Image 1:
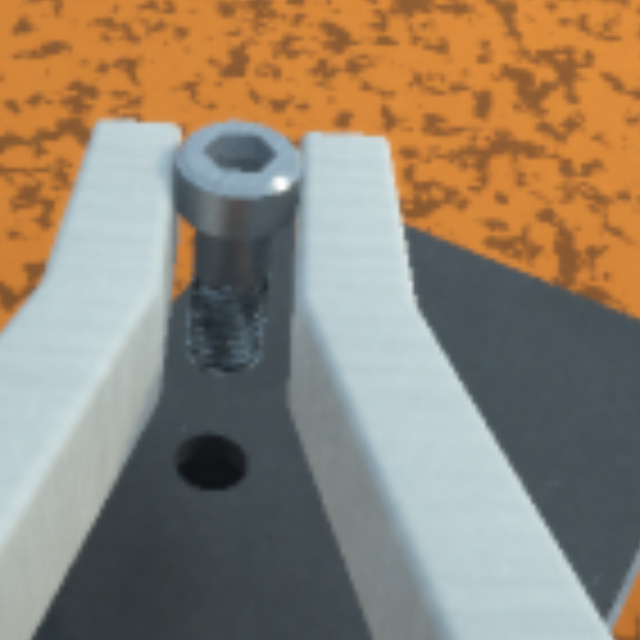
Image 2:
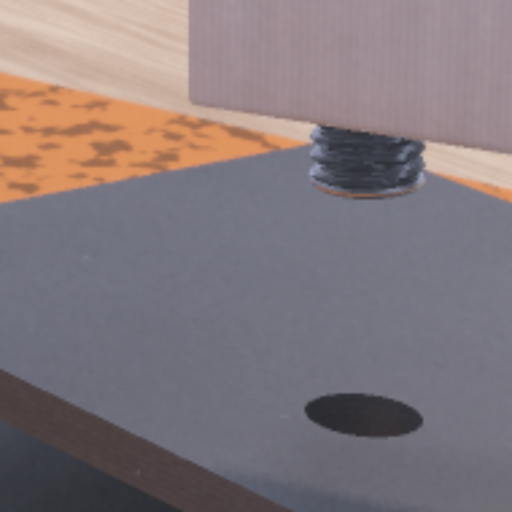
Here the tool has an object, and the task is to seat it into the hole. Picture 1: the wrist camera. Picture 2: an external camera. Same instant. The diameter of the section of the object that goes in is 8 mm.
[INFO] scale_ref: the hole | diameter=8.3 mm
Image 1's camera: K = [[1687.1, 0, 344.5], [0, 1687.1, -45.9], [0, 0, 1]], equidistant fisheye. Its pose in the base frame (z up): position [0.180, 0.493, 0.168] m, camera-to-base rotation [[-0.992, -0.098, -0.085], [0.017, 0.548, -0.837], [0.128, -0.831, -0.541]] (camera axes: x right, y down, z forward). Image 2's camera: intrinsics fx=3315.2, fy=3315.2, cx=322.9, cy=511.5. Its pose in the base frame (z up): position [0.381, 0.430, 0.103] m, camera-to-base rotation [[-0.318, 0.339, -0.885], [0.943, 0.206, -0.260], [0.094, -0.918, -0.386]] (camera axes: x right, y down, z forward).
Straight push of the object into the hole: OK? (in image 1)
No. Swing the object's back end 4.9 degrees towards the camera, pivoting on its tip. Move the object 1.5 mm towards the camera. Then slide it straight in.
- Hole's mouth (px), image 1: (211, 462)
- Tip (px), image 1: (224, 352)
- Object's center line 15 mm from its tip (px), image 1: (232, 241)
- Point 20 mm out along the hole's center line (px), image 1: (225, 340)
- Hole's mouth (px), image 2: (363, 415)
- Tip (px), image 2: (367, 183)
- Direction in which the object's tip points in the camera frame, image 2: [0.00, 0.92, 0.39]
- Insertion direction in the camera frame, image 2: [-0.09, 0.92, 0.39]
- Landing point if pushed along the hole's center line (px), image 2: (343, 410)
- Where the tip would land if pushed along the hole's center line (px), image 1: (212, 452)
